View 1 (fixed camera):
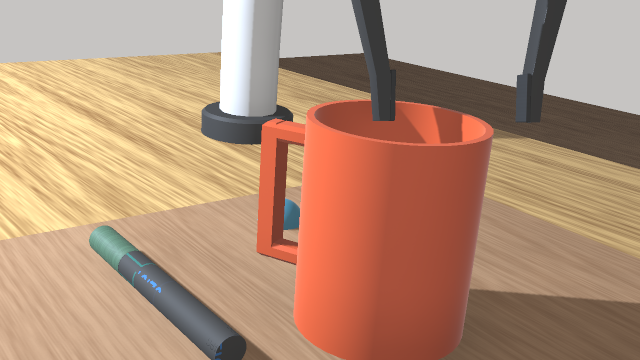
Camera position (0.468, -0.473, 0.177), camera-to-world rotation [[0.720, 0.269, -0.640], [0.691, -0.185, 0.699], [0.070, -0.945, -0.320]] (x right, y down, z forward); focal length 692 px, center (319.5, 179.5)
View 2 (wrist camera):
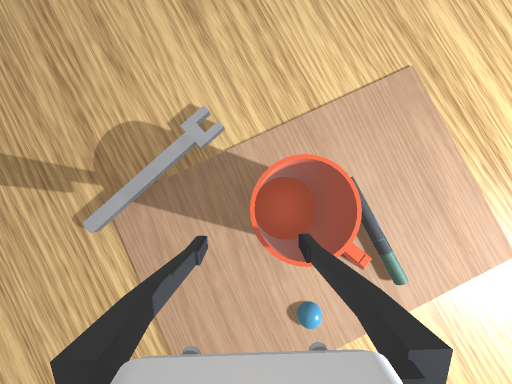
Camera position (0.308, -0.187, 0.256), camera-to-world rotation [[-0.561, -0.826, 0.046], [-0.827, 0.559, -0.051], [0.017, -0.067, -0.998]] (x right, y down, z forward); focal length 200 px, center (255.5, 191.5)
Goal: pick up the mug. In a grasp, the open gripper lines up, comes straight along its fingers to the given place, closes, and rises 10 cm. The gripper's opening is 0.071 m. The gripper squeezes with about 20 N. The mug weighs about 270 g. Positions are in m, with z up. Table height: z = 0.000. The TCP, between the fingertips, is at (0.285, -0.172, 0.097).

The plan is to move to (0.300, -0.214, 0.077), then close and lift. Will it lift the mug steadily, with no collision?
Yes.

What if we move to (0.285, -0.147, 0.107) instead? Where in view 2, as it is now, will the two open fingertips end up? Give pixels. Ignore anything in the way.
(175, 264) and (273, 262)
